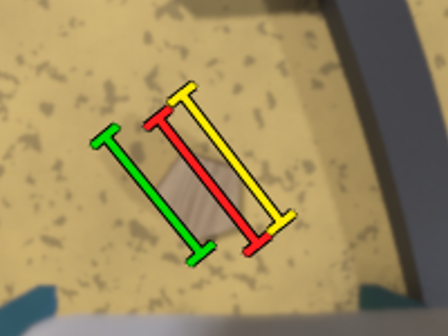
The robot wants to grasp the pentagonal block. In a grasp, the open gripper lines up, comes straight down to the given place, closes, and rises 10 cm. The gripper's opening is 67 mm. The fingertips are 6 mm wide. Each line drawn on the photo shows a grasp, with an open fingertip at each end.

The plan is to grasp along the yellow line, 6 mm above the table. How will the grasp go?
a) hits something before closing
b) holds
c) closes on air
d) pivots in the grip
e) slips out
e
